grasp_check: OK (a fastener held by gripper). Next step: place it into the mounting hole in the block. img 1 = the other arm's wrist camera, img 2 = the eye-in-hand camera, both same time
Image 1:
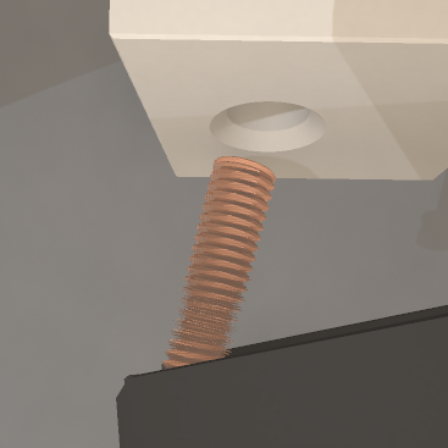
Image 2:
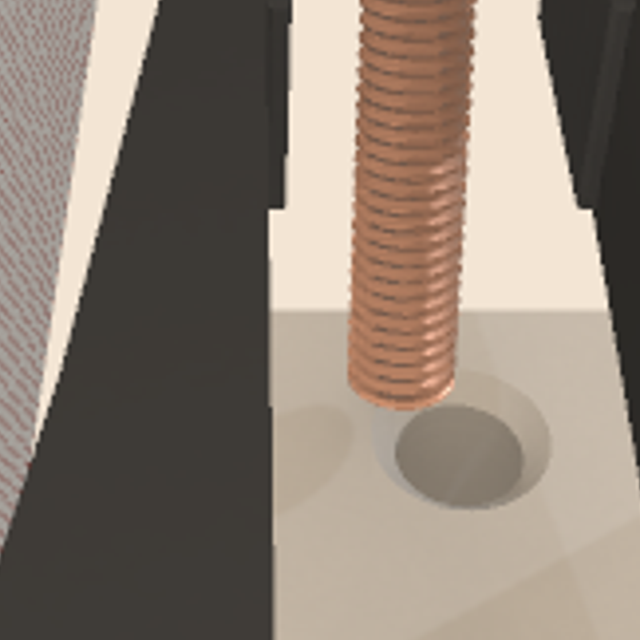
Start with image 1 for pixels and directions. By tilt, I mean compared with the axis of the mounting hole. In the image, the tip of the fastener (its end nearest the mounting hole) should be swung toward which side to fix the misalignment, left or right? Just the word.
left
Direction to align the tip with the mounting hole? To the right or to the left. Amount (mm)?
Right, 2.5 mm
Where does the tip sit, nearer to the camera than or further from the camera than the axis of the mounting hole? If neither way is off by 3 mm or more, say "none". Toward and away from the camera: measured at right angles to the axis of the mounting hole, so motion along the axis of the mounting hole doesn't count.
Further
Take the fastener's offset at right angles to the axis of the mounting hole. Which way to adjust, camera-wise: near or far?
Near.
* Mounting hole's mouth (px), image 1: [267, 129]
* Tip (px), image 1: [245, 169]
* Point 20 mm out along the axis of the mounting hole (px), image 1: [265, 308]
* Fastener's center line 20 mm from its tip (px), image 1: [204, 329]
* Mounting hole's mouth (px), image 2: [461, 436]
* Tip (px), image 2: [400, 381]
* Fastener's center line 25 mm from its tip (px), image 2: [415, 60]
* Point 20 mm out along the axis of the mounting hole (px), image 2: [483, 225]
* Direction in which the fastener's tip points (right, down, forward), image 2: [-0.03, 0.95, 0.30]
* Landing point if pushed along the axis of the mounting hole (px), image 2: [398, 410]
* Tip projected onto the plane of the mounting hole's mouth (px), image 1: [245, 144]
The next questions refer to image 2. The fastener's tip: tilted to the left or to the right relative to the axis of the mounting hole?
Right
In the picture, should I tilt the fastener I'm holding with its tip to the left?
Yes
